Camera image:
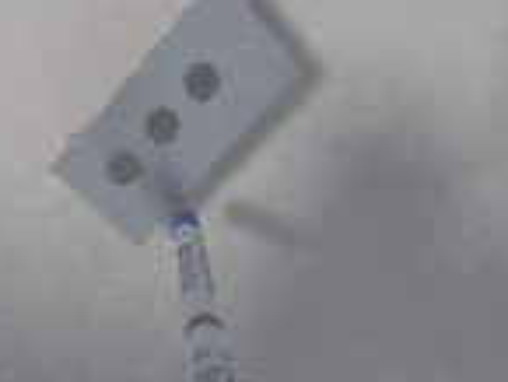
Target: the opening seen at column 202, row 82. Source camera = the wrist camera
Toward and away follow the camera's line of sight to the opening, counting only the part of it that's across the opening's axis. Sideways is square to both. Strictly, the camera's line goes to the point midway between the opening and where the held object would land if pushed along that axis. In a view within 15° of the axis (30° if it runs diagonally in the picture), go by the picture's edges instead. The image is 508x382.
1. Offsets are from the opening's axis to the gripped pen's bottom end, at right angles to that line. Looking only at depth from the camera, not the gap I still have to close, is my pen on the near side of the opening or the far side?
It's on the far side.
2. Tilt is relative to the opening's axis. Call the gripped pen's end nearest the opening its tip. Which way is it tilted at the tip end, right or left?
right
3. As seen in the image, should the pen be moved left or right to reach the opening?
Right
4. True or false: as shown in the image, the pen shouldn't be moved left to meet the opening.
True
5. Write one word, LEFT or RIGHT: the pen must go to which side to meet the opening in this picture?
RIGHT
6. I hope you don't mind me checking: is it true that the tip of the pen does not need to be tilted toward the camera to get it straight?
No
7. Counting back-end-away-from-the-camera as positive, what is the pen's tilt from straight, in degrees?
-7 degrees
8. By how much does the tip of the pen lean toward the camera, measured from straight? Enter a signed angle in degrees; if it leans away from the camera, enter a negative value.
-7°
